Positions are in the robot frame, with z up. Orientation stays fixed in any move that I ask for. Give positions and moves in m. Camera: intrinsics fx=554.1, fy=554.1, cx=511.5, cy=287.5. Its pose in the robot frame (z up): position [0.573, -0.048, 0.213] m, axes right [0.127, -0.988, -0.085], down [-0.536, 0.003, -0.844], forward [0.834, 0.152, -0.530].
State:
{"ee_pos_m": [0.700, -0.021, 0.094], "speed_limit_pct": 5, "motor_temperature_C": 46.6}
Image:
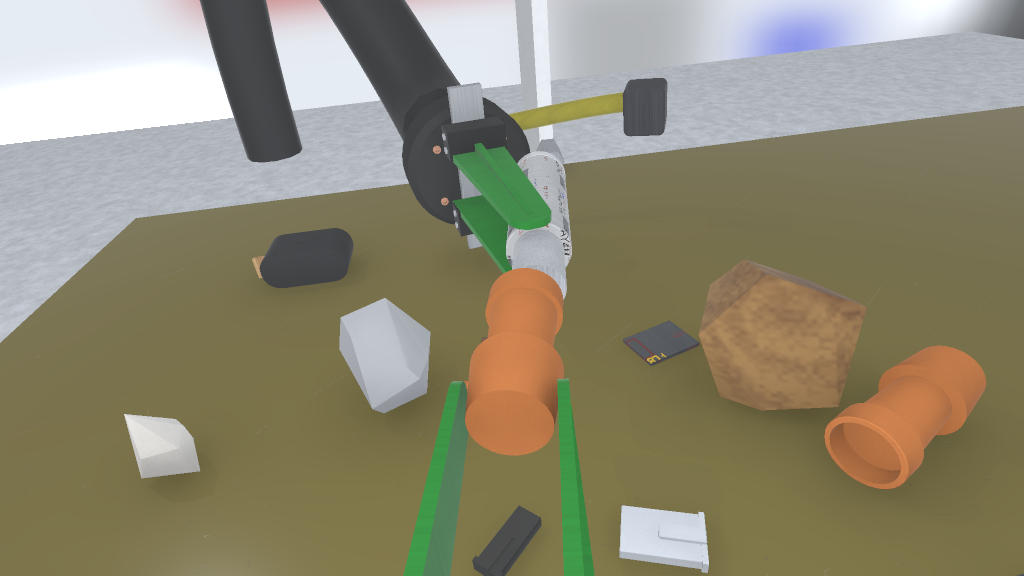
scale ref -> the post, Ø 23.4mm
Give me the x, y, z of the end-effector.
[0.700, -0.021, 0.094]
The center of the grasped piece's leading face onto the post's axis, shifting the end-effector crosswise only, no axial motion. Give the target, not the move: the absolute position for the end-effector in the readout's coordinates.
[0.700, -0.026, 0.094]
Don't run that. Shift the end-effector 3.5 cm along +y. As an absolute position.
[0.700, 0.014, 0.094]
